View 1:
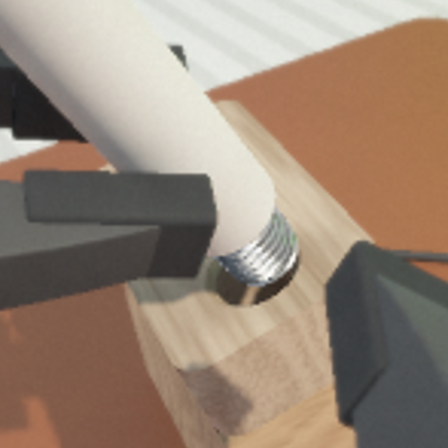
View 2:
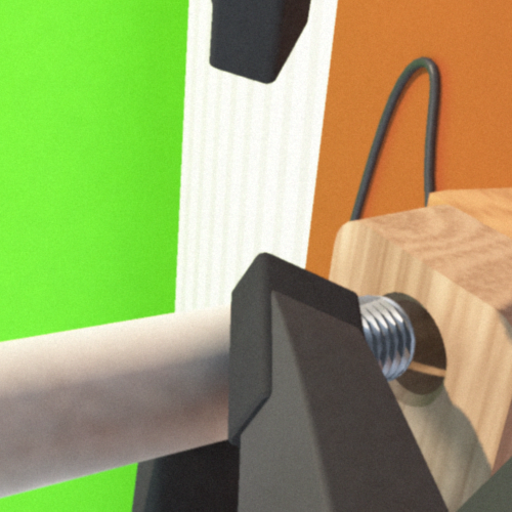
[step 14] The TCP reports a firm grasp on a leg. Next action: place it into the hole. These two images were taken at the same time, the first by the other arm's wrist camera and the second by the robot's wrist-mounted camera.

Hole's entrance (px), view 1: [251, 268]
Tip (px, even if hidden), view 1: [263, 253]
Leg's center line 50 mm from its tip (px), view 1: [142, 111]
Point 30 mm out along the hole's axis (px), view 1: [197, 160]
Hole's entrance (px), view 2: [404, 349]
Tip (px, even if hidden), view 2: [380, 337]
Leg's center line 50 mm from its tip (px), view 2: [177, 380]
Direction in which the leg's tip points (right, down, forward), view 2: [0.68, -0.02, 0.73]
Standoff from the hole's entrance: 3 mm
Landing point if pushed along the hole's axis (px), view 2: [393, 334]
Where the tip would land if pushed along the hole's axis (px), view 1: [268, 263]
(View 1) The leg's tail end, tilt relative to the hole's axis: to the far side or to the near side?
Near side
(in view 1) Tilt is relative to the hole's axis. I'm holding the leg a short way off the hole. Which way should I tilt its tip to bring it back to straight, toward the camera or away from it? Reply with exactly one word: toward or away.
toward
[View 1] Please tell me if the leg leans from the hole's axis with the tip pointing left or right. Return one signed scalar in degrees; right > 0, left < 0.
9
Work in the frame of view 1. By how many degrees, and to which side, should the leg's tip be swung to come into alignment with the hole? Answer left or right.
9 degrees, left
